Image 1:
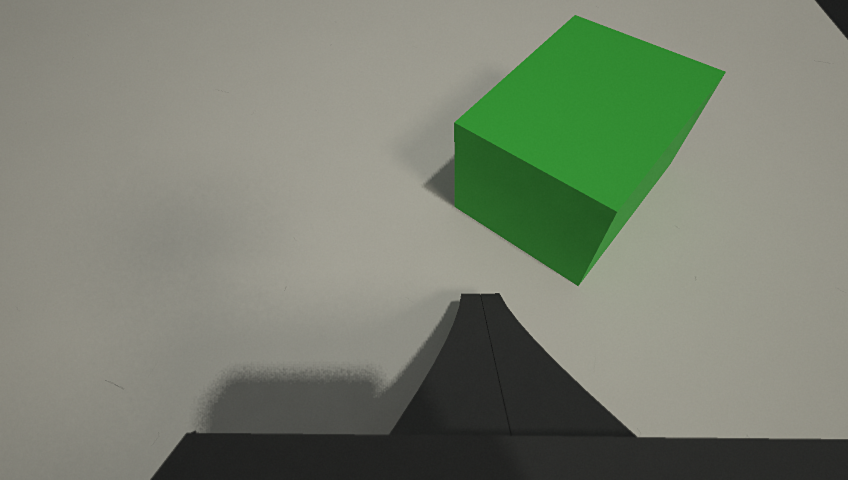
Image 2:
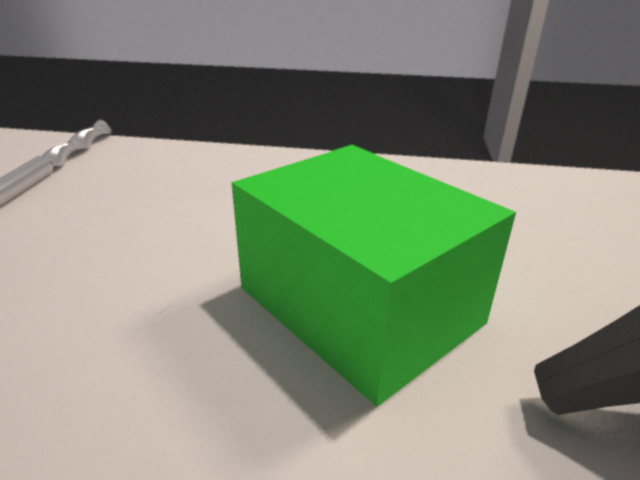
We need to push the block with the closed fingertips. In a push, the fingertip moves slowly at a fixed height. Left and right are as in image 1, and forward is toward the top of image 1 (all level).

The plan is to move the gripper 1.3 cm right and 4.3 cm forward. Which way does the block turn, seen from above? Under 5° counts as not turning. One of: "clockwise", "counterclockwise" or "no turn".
clockwise
